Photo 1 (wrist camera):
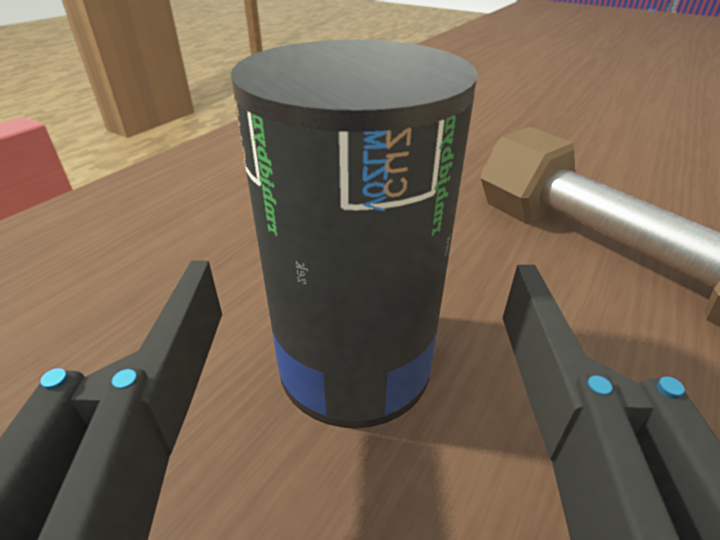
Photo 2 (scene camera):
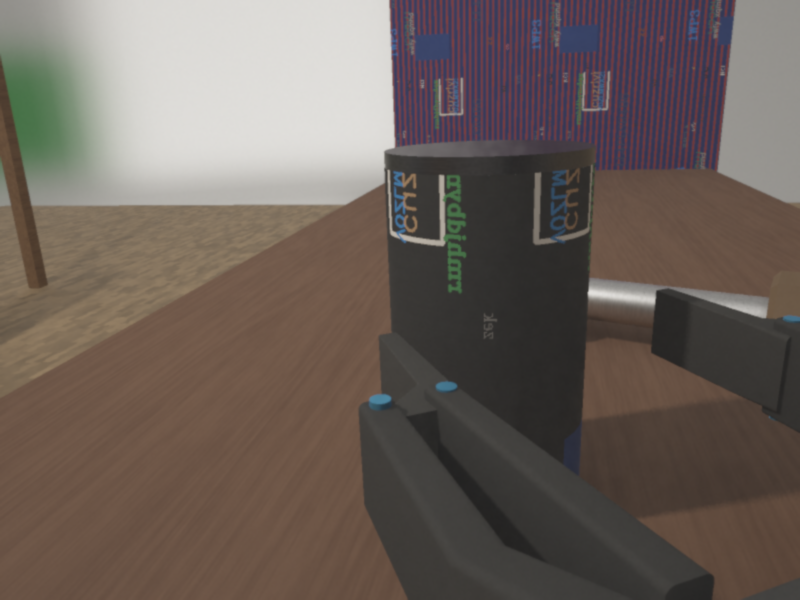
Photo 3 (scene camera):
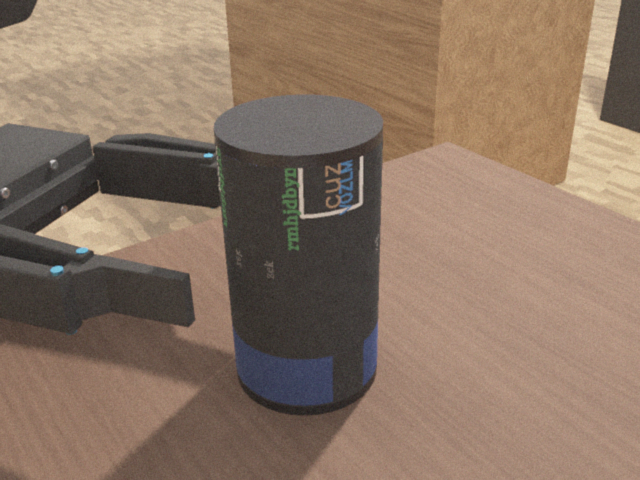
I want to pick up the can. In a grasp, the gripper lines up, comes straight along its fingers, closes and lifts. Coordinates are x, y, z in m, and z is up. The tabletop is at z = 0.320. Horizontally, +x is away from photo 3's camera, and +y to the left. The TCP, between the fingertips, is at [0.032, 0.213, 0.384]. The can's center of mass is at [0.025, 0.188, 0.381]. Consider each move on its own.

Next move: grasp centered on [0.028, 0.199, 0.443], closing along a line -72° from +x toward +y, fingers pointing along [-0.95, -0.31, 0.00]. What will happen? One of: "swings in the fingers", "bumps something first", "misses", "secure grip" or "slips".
secure grip

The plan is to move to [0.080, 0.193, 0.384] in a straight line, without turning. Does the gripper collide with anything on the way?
Yes

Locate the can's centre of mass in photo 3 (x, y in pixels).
[303, 255]
